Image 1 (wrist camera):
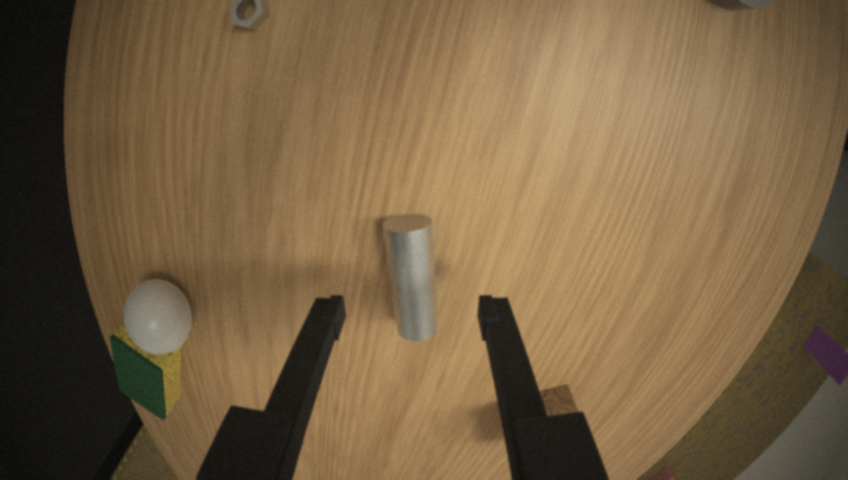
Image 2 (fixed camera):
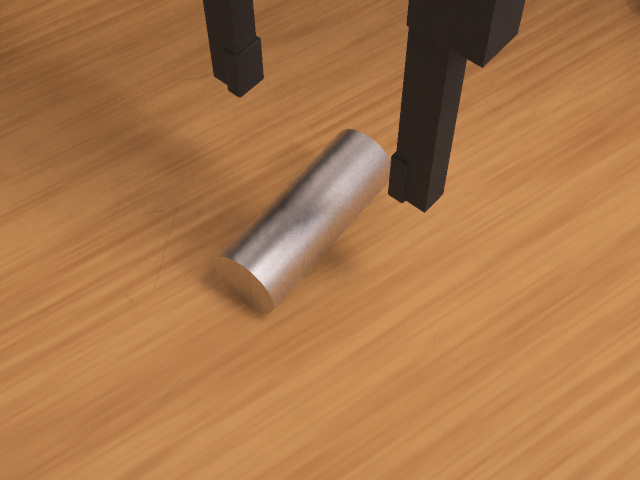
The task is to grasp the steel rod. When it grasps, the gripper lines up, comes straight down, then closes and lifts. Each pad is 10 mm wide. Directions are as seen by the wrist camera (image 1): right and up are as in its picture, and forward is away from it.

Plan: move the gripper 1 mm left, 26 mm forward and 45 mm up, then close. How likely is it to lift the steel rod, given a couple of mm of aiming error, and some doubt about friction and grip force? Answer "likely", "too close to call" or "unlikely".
too close to call

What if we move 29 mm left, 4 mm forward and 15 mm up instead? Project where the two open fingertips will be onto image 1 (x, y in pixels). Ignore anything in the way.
[291, 272] and [416, 273]

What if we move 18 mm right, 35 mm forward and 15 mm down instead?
[389, 320] and [497, 319]
